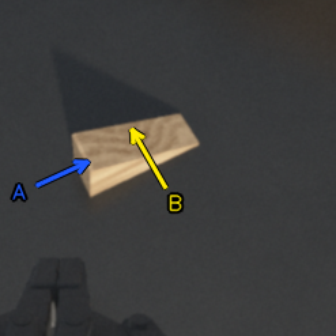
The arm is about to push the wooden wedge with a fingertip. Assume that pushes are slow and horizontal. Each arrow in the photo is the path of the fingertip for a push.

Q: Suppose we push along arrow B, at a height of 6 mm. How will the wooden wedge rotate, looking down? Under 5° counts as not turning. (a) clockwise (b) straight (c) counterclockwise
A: c

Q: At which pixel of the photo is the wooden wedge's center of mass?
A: [122, 152]

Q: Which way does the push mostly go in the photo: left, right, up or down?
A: up

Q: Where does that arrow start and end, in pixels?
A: From [165, 187] to [132, 130]
